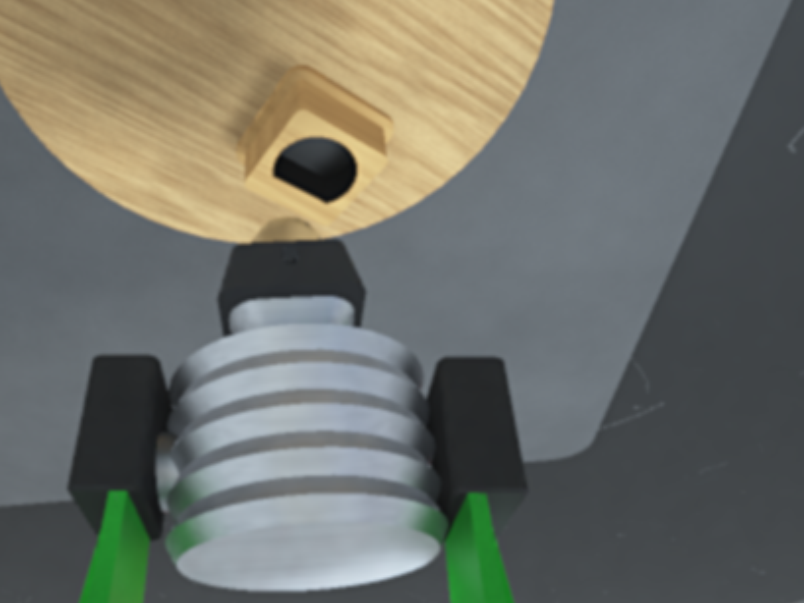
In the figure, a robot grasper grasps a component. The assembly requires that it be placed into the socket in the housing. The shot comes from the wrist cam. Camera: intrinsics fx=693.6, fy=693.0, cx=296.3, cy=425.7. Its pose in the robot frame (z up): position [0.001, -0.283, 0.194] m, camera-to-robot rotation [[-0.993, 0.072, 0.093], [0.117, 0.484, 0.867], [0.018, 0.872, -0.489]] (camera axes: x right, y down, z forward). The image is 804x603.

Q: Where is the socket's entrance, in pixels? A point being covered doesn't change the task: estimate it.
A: [315, 173]

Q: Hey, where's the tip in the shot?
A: [286, 236]

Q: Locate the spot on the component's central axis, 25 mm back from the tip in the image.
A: [294, 351]

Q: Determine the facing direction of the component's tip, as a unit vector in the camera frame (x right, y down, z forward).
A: [-0.06, -0.90, 0.43]

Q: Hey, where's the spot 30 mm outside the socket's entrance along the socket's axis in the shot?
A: [319, 283]

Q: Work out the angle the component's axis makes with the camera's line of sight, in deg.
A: 49

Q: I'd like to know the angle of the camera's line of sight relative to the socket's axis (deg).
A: 41

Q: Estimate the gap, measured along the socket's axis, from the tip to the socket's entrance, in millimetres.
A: 23.7

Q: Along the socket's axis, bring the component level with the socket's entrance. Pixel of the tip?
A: [284, 149]

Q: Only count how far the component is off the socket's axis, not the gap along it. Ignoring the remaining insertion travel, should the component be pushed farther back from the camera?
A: Yes.

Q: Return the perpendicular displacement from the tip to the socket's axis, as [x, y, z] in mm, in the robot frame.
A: [-5.5, 6.6, 0.0]

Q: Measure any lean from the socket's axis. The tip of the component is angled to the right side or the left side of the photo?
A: It is angled to the left side.

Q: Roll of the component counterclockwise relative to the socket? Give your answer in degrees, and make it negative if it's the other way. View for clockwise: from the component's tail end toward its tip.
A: 33

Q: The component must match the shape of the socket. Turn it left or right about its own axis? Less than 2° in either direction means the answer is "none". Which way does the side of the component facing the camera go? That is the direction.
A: Right

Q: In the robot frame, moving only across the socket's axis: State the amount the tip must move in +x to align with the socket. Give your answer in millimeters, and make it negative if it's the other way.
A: -5.5

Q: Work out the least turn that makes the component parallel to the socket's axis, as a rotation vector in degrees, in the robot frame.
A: [4, 2, 0]

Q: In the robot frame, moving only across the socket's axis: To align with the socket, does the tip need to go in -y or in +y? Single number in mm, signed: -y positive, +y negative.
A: -6.6

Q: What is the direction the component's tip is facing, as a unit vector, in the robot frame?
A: [0.04, -0.07, -1.00]

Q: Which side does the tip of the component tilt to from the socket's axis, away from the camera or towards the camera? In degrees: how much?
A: 4° towards

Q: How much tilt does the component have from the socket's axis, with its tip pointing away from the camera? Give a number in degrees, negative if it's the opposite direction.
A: -4
